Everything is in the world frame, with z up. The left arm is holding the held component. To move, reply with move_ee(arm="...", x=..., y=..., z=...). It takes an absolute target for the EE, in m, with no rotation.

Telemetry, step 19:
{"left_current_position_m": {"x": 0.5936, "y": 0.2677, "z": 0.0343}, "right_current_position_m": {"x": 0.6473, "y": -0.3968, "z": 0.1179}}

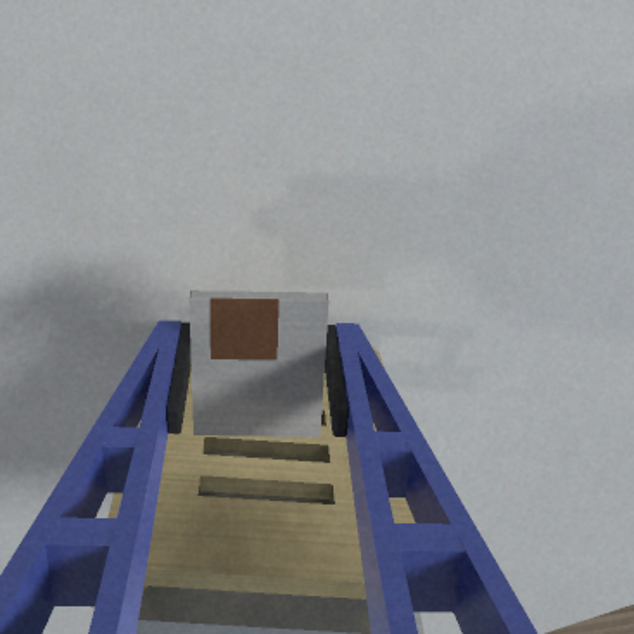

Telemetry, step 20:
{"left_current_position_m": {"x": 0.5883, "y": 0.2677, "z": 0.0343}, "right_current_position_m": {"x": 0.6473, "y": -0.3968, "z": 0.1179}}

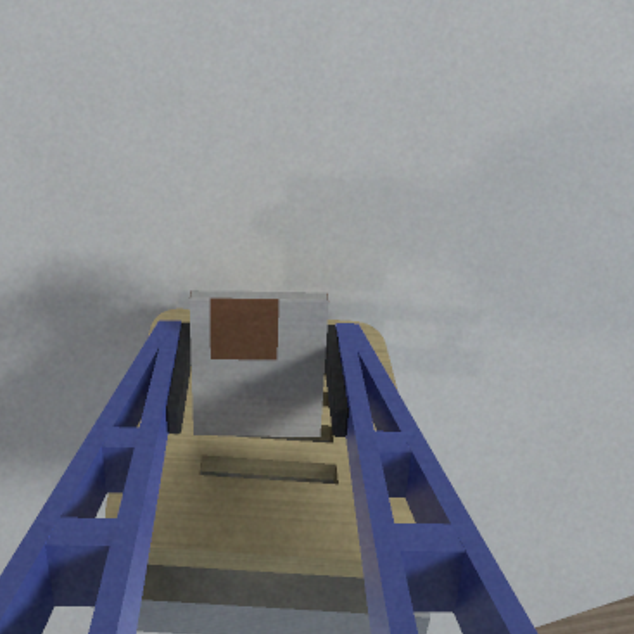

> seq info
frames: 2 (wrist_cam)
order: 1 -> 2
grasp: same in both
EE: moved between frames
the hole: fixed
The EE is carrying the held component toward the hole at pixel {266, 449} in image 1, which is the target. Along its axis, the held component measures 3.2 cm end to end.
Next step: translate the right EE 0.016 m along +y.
move_ee(arm="right", x=0.6473, y=-0.3808, z=0.1179)
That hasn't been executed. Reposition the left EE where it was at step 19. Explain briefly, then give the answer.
Now at {"x": 0.5883, "y": 0.2677, "z": 0.0343}
Move by {"x": 0.0053, "y": 0.0000, "z": 0.0000}
x: 0.5883 + 0.0053 = 0.5936
y: 0.2677 + 0.0000 = 0.2677
z: 0.0343 + 0.0000 = 0.0343
=> move_ee(arm="left", x=0.5936, y=0.2677, z=0.0343)
